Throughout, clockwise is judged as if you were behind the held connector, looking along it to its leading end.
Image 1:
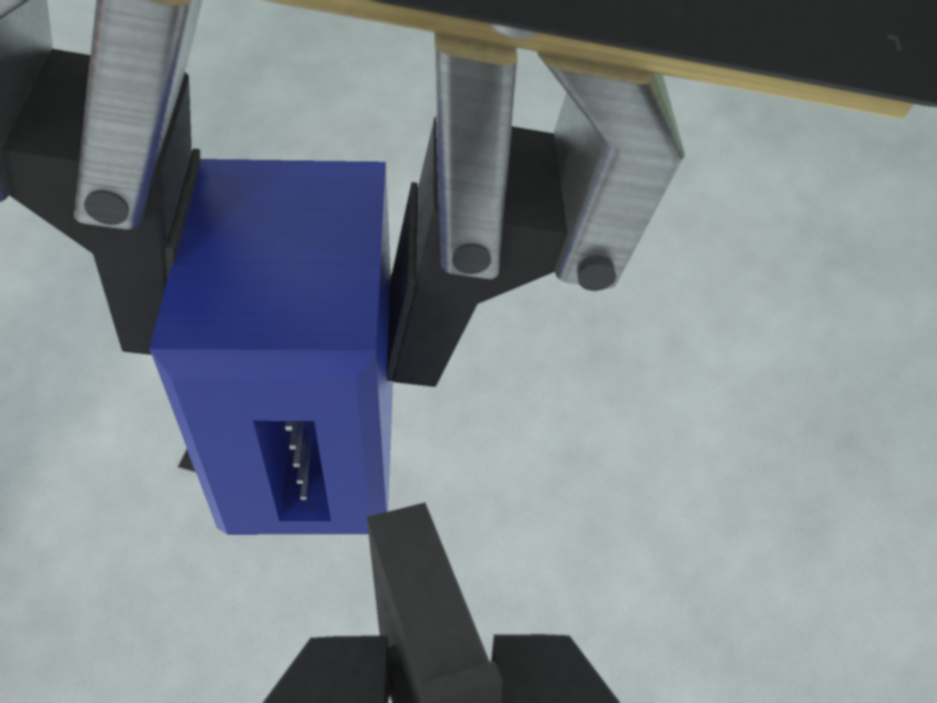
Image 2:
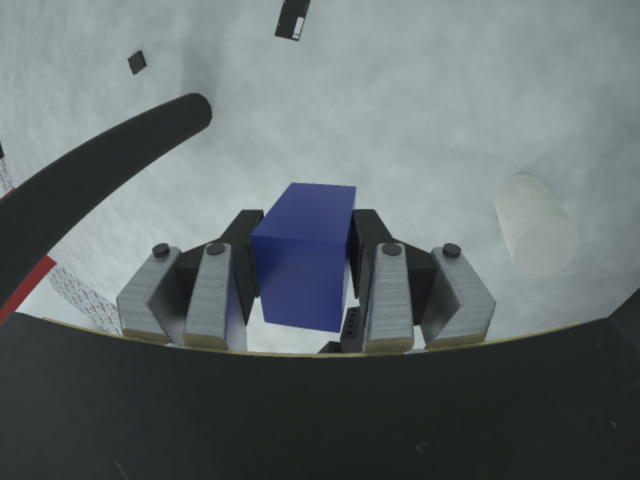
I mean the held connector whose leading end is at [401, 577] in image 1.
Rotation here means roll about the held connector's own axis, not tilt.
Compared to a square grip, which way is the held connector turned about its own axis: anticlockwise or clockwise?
Anticlockwise
